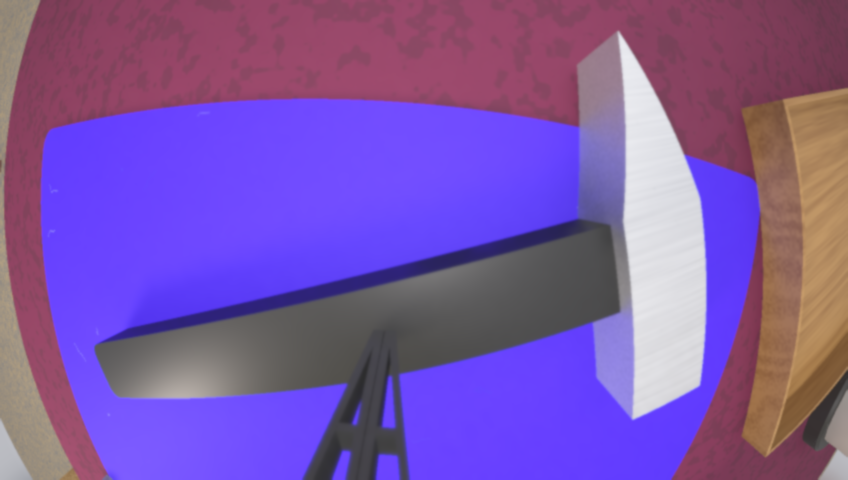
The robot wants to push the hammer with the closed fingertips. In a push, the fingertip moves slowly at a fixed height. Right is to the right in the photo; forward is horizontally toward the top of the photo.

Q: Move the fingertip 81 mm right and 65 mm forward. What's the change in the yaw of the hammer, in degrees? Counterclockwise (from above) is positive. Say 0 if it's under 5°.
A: -21

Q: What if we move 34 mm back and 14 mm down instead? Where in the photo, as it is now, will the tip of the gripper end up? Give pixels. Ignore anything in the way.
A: (394, 411)

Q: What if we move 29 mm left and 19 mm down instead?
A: (301, 308)

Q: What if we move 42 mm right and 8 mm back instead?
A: (547, 360)
